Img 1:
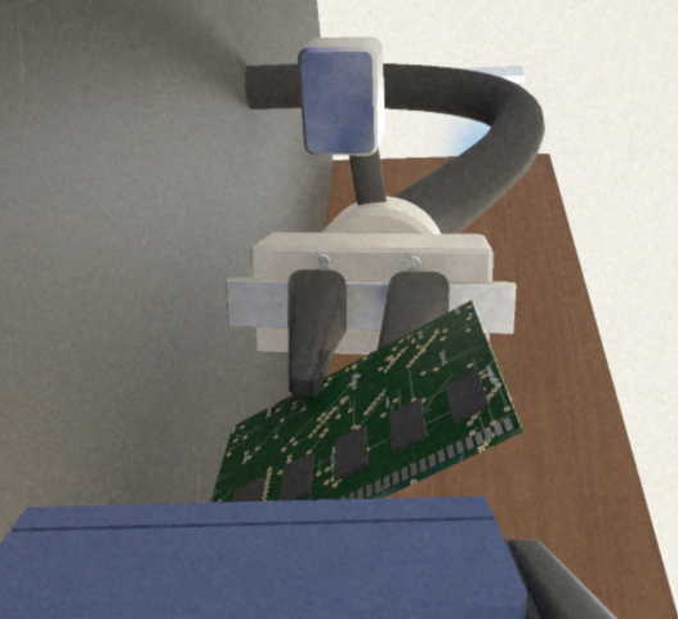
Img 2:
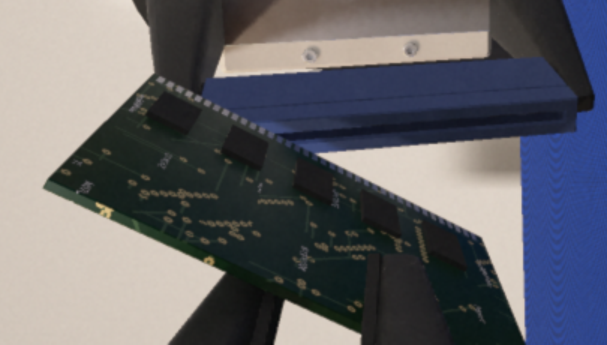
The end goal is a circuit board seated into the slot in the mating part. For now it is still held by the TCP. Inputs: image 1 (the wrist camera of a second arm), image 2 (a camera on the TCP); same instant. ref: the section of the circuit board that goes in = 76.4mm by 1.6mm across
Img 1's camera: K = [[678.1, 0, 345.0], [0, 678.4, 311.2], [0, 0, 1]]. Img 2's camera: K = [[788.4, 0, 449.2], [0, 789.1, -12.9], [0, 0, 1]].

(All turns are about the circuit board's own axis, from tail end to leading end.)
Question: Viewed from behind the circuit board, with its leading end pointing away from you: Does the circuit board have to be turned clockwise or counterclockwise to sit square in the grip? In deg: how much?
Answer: 30° counterclockwise
